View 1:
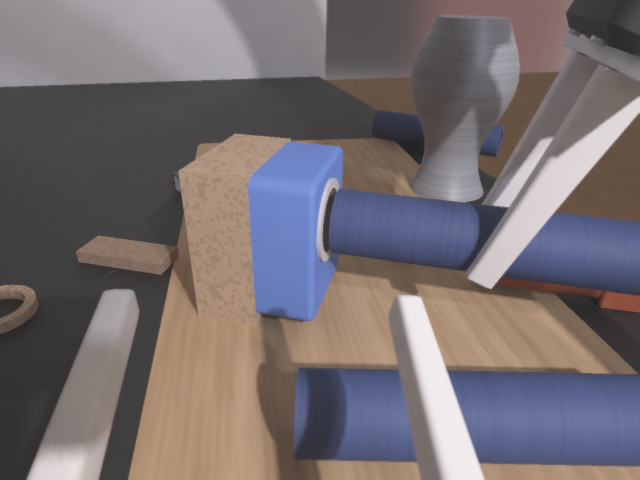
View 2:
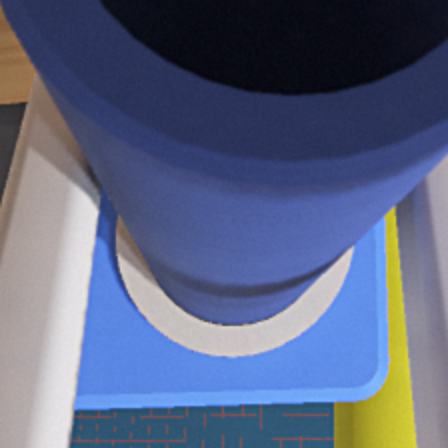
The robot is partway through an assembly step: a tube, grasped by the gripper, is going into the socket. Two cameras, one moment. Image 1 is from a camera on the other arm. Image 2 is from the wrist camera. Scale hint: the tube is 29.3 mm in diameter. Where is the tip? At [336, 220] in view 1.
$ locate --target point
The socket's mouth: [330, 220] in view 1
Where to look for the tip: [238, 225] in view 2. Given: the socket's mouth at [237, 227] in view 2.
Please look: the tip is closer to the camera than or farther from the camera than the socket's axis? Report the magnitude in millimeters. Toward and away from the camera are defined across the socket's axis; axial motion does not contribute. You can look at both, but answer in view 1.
0 mm
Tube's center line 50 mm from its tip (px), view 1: [449, 235]
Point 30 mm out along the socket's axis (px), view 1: [396, 228]
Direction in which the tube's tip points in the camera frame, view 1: [-0.97, -0.13, 0.20]
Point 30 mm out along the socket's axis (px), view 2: [242, 197]
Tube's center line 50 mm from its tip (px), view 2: [247, 166]
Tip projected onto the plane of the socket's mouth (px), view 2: [237, 227]
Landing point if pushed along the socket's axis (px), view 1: [330, 220]
